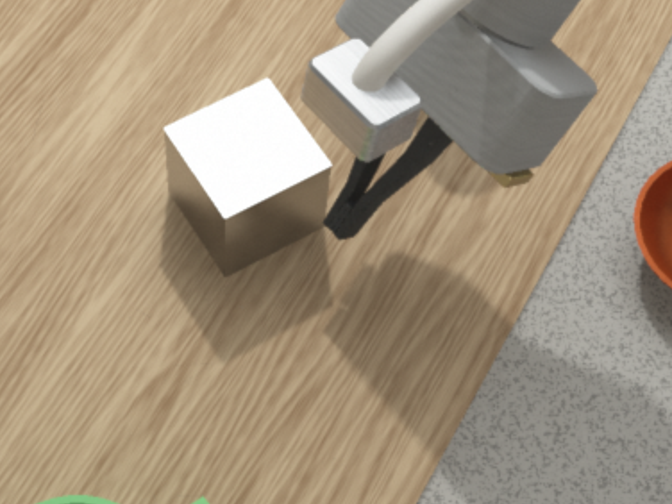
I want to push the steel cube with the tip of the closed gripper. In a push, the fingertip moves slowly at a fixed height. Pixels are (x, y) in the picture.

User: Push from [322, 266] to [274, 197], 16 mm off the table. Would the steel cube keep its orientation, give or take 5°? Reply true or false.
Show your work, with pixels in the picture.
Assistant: In the picture, it goes mostly up.
The center of mass is at [246, 178]. Projected to the push's height, it's at [246, 193].
The push's line passes right of the center of mass.
Pushing up, right of the center of mass, turns it counterclockwise.
Answer: false
